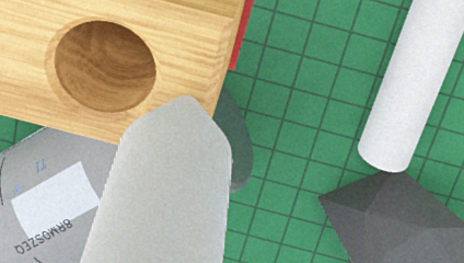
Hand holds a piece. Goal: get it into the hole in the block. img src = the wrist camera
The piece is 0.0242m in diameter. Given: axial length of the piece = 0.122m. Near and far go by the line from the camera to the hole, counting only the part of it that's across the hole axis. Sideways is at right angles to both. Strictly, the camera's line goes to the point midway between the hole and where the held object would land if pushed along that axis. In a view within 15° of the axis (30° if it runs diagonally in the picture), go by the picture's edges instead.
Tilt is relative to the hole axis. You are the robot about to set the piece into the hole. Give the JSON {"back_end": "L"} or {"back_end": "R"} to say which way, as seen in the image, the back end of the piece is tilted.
{"back_end": "R"}
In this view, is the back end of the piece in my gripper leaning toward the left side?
No
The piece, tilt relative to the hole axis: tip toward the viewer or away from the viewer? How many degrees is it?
2° away
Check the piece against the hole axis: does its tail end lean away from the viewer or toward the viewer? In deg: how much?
2° toward
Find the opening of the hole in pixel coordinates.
(103, 71)
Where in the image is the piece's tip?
(186, 106)
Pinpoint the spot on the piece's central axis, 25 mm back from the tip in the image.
(173, 167)
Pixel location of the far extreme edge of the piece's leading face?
(181, 116)
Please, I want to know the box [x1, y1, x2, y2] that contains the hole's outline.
[51, 23, 154, 116]
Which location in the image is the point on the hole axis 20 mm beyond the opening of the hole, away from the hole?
(76, 114)
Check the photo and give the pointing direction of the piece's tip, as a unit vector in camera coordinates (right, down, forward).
[-0.01, -0.39, 0.92]
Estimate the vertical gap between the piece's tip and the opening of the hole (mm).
2.1
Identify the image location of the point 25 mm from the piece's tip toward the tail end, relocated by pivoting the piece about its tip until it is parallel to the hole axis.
(163, 167)
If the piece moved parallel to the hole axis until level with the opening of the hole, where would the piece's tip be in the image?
(187, 101)
